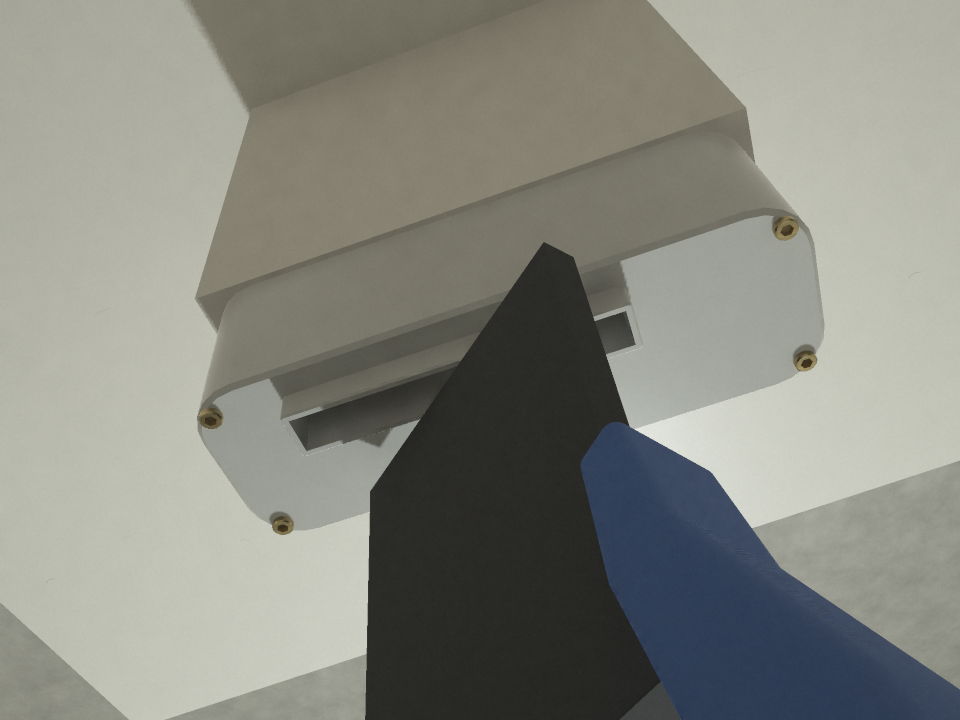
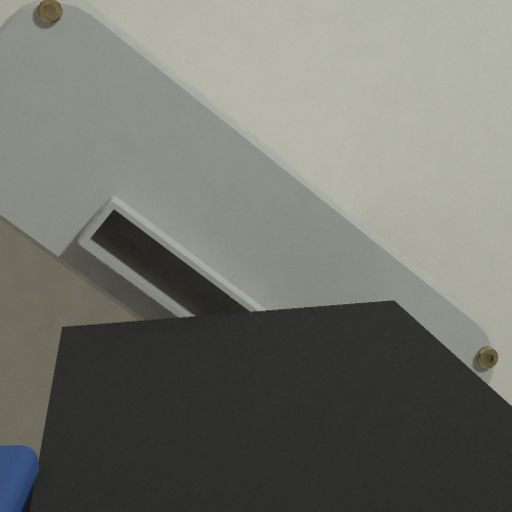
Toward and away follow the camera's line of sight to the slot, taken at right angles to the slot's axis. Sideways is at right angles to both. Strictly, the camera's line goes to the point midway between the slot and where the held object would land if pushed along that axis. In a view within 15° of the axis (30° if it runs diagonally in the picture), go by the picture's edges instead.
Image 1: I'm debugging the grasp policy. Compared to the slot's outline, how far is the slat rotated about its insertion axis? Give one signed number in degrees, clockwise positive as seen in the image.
-41°

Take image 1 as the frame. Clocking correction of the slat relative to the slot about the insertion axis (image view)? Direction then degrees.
CW 41 deg
